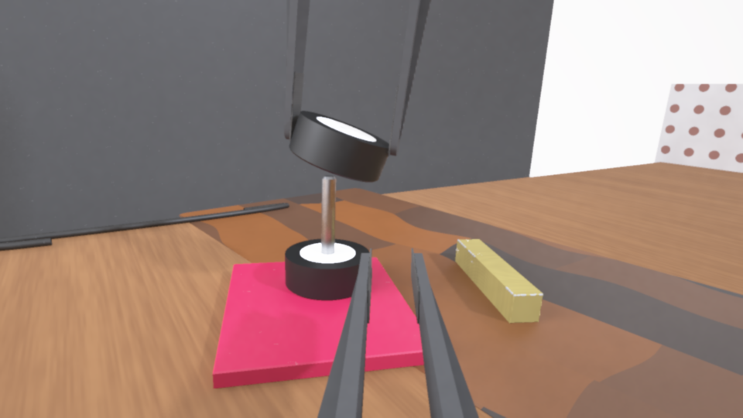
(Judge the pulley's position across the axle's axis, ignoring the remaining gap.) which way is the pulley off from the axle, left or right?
right
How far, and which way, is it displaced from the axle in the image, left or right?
2.5 mm right
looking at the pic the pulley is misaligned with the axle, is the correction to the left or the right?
to the left
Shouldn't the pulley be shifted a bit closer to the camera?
No
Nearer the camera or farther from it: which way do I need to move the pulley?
Farther from it.
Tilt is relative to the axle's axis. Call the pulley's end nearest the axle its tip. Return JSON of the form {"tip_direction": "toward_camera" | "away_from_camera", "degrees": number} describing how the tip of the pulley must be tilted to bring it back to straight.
{"tip_direction": "toward_camera", "degrees": 4}
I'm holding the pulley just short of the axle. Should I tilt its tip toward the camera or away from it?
Toward the camera.
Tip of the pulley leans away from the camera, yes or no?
Yes
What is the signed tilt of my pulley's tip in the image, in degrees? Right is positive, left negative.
-19°
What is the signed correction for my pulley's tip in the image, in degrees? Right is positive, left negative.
19°
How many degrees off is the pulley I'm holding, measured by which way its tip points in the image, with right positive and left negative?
-19°
